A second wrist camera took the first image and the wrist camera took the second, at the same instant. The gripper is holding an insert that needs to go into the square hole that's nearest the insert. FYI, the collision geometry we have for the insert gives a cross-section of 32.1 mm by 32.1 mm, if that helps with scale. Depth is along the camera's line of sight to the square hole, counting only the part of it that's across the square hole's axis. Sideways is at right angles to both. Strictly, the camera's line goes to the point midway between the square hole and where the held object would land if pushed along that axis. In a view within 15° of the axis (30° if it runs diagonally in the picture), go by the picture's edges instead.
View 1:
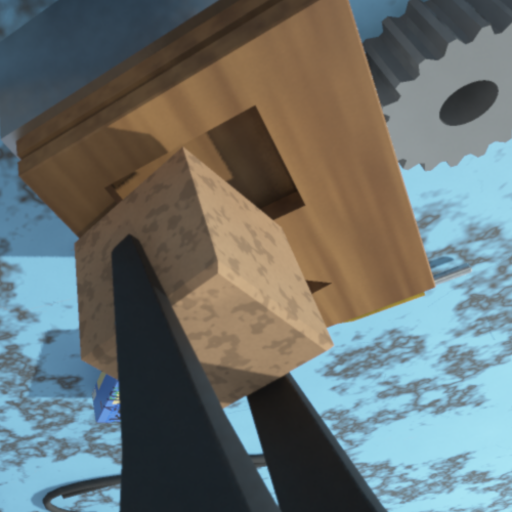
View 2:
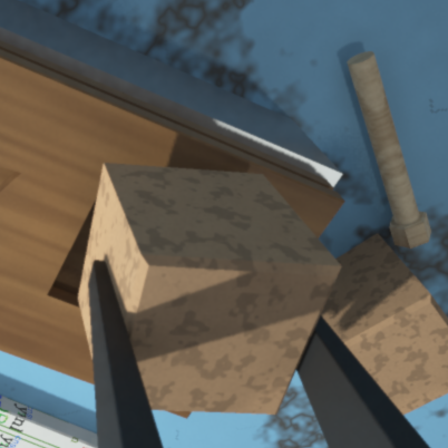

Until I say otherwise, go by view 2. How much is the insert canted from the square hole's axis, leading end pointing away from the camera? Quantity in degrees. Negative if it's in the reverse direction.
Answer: -5
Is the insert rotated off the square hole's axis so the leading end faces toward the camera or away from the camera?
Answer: Toward
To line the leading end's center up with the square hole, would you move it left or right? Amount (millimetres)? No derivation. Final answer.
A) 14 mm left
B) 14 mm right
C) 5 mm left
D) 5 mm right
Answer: C
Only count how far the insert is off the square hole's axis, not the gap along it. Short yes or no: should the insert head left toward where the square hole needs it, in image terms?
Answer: Yes
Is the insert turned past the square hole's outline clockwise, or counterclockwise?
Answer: counterclockwise
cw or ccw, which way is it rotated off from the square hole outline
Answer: ccw
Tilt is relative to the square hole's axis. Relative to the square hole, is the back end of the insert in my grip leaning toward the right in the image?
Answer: Yes
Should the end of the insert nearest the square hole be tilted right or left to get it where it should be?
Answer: right
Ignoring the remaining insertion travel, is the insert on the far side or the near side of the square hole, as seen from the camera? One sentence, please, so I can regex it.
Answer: It is on the near side.
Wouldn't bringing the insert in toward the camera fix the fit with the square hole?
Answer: No
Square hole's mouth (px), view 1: (207, 196)
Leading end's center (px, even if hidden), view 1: (175, 232)
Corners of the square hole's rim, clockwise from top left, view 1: (104, 187), (255, 104), (305, 205), (170, 267)
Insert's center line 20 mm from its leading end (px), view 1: (190, 295)
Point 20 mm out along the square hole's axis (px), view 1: (232, 264)
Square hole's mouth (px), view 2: (145, 263)
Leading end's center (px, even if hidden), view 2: (164, 236)
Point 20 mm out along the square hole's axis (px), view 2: (155, 312)
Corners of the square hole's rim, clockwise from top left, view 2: (110, 169), (253, 228), (176, 344), (46, 295)
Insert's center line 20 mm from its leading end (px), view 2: (190, 290)
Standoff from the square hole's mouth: 4 mm
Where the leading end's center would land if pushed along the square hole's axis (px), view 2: (161, 227)
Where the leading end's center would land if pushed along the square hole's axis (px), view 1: (171, 218)
